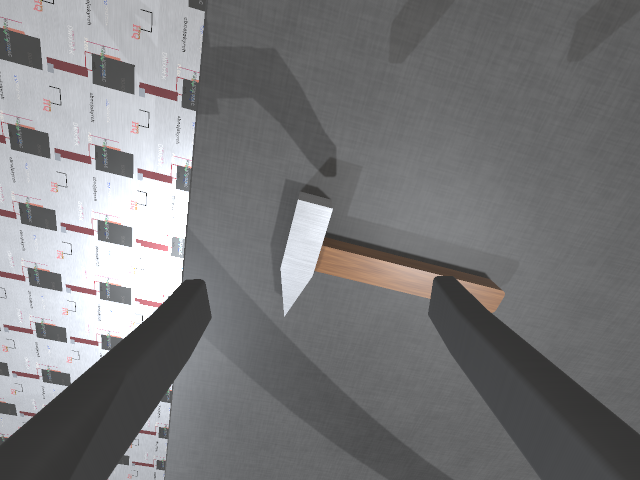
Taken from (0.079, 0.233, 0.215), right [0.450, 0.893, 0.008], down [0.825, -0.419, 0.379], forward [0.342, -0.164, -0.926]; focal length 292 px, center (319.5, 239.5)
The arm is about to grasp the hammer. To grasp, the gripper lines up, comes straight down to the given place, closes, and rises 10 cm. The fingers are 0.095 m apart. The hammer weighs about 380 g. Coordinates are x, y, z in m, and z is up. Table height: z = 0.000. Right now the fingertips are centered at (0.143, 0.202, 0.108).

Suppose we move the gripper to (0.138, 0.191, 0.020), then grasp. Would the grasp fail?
No
